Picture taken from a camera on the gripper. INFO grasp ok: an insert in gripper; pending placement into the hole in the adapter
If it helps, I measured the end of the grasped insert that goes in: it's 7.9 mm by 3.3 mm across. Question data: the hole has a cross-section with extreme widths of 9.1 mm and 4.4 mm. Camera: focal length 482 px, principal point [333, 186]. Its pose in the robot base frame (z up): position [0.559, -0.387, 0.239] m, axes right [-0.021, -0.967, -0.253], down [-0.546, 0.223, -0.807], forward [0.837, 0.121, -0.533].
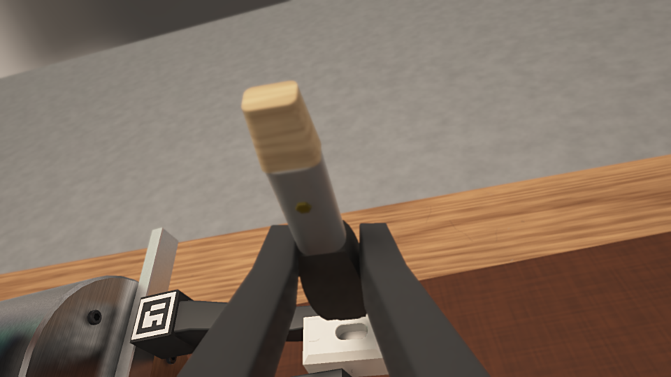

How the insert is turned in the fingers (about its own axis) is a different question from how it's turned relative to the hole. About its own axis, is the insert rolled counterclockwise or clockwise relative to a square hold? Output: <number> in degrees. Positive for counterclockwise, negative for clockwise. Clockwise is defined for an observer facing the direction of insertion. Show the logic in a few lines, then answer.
Across its tip, its midline runs from [334, 315] to [364, 312]
Square in the fingers, that would run from [334, 315] to [364, 312]
So it's rolled about 0°
=> 0
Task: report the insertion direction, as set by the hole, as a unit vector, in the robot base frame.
[0.30, 0.06, -0.95]
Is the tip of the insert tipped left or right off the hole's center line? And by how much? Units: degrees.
0°
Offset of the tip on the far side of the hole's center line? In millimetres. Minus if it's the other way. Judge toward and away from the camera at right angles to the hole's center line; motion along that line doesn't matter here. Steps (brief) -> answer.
Tip at [349, 314], hole at [351, 331]
Gap along the axis ≈ 8.6 mm
Pushed straight in, it lands at [354, 327]
Its miss has a component of 3.0 px farther from the camera
Scale that way ≈ 3.41 px/mm
Offset = 3.0 / 3.41 = 0.9 mm
=> 0.9
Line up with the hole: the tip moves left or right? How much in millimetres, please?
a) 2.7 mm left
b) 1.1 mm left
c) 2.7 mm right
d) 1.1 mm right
b
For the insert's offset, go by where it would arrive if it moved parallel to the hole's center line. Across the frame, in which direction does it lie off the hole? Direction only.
right
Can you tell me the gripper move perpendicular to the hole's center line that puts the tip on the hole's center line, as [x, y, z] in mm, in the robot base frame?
[-1.1, 0.9, -0.3]
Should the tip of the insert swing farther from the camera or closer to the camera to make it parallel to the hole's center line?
farther
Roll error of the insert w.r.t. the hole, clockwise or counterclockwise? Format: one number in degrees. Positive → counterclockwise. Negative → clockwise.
0
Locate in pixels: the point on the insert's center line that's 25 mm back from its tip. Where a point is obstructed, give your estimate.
[331, 264]
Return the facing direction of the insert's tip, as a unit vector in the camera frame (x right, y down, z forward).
[0.19, 0.65, 0.74]
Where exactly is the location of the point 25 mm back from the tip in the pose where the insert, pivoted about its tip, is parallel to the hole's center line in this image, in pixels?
[333, 268]
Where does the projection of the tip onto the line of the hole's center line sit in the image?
[346, 318]
